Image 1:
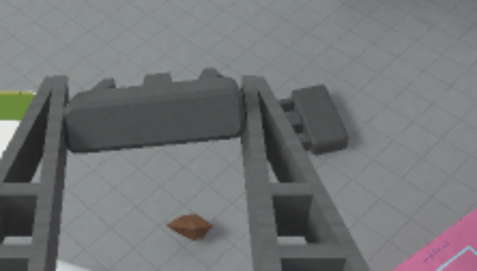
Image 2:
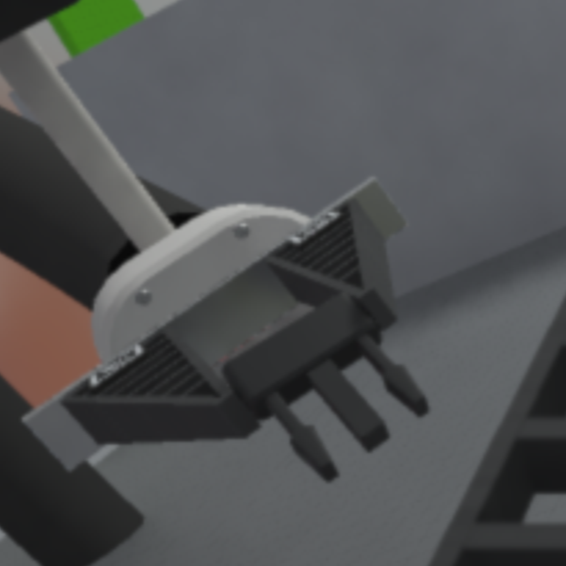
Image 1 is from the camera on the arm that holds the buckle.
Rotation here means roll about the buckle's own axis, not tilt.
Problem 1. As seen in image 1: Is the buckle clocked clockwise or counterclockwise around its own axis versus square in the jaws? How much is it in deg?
counterclockwise, 6°
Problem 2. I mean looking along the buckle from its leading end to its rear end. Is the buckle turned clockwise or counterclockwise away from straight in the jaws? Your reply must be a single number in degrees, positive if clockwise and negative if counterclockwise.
6
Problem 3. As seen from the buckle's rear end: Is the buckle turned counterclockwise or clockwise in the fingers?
counterclockwise
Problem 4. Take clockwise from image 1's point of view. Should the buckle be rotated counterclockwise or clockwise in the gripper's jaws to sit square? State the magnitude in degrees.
clockwise, 6°
